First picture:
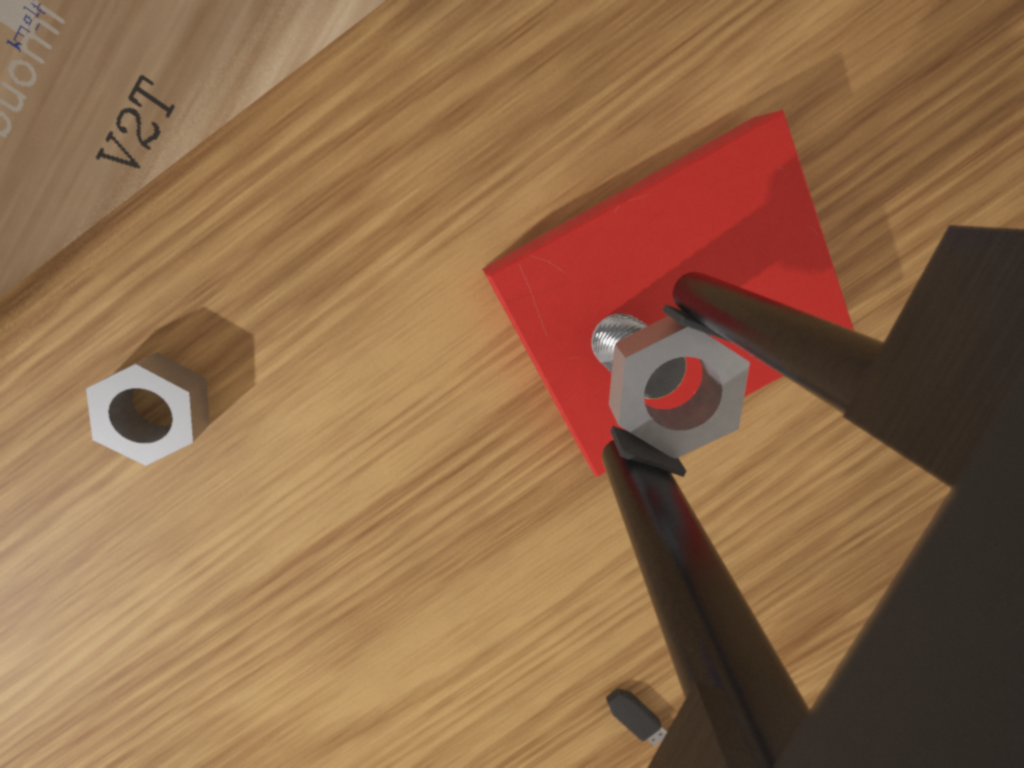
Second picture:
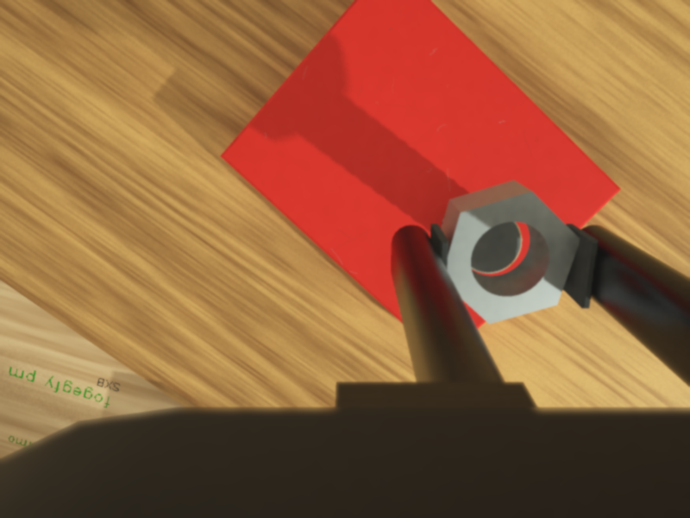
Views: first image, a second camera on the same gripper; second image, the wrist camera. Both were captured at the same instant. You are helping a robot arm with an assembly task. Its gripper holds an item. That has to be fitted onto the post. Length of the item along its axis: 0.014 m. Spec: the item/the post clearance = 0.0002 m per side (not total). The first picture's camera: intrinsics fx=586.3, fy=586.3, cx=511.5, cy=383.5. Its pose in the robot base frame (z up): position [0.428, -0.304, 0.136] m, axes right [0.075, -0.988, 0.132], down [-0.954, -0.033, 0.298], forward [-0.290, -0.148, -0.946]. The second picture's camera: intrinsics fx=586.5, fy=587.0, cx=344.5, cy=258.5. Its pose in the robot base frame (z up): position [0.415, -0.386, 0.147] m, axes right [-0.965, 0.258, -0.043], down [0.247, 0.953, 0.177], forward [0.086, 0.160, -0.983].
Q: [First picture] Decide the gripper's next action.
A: Swing the item's back end 7.6° to the right, pivoting on its leading end. Shift the item 0.7 mm to the left. Then slide it straight on.
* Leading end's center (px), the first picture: (666, 375)
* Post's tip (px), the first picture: (656, 369)
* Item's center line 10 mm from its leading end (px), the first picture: (678, 389)
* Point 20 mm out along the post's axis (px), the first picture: (691, 395)
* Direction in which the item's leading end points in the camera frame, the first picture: [0.00, -0.30, 0.95]
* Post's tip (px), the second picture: (489, 242)
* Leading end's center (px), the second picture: (494, 242)
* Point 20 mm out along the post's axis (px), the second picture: (509, 257)
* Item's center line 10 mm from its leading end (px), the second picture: (505, 254)
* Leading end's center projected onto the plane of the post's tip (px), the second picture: (490, 239)
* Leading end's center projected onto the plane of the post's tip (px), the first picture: (659, 370)
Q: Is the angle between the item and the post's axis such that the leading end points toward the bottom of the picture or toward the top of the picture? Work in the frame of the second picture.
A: Up
